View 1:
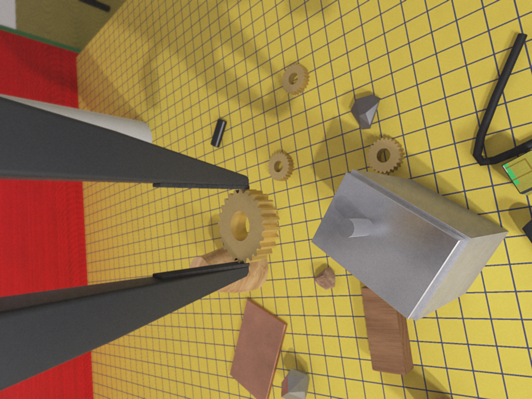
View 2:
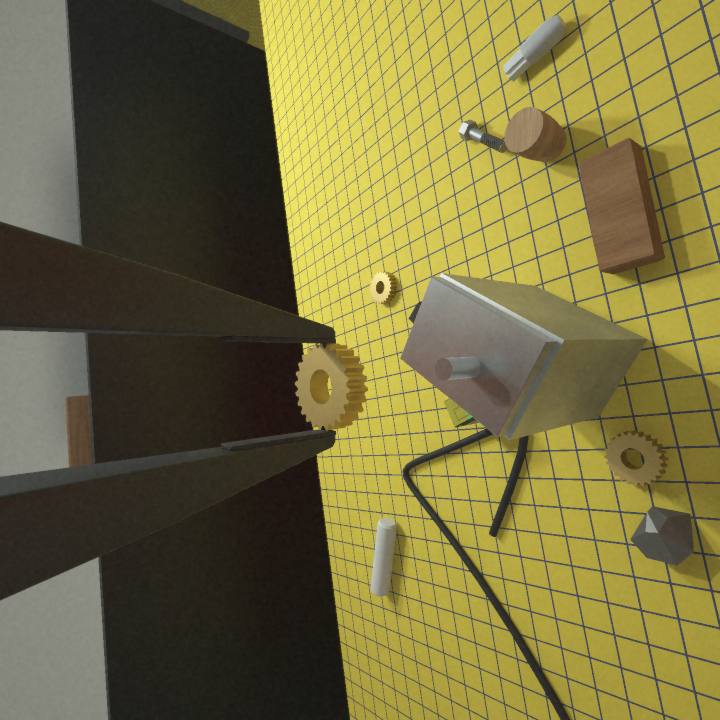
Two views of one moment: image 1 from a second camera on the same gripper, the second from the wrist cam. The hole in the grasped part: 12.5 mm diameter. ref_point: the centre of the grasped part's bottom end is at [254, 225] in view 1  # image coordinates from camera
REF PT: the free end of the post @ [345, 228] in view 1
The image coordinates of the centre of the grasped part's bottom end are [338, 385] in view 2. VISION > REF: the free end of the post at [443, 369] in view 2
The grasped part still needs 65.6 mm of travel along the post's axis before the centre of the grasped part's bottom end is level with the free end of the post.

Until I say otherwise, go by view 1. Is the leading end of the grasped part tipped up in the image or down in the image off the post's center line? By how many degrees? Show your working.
Leading end at [254, 225]
10 mm back along its center line: [236, 226]
If it were straight, that would be at [238, 225]
The difference has a component of 0.5 px down in the image
At about 2.43 px/mm, that's 0.5 / 2.43 = 0.2 mm
Its tail end leans asin(0.2 / 10) = 1° that way, so its leading end points up in the image
=> 1° up
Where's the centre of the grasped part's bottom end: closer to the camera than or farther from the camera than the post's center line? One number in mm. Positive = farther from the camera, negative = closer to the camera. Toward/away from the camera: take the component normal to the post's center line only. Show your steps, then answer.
View 1: leading end at [254, 225], post at [345, 228]
View 2: leading end at [338, 385], post at [443, 369]
Let g be the gap along the axis, d the offset away from view 1's camera, and s the offset downward in view 1
s ≈ -3.4 mm
In view 1 it looks 38.1 mm out along the axis: 0.51 g + 0.86 d + 0.01 s = 38.1
In view 2 it looks 38.2 mm out along the axis: 0.65 g - 0.76 d + 0.01 s = 38.2
Solving: g = 65.4 mm, d = 5.6 mm
=> 5.6
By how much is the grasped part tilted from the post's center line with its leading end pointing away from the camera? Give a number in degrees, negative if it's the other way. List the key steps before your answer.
If it were straight, the grasped part would be seen about 44° from end-on
It's seen about 49° from end-on
Its tail end leans 49 - 44 = 5° farther from the camera, so its leading end points closer to the camera
=> -5
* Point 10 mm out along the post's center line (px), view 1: [335, 228]
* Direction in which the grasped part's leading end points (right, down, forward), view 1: [0.73, 0.00, 0.68]
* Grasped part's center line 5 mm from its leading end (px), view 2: [327, 386]
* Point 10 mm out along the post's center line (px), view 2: [429, 370]
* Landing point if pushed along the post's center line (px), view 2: [453, 375]
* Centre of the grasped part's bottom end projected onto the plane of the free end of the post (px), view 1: [336, 222]
